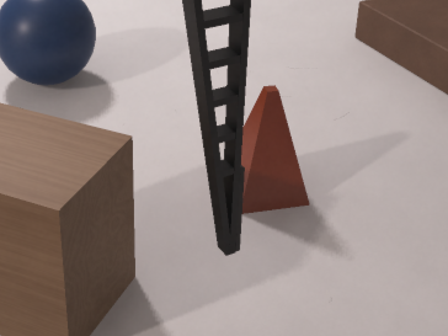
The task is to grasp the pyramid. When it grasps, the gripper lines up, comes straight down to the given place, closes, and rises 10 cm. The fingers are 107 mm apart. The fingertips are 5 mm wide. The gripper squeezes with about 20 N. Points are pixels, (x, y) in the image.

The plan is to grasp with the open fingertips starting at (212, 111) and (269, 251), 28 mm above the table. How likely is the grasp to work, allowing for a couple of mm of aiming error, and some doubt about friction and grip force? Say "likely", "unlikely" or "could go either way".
unlikely
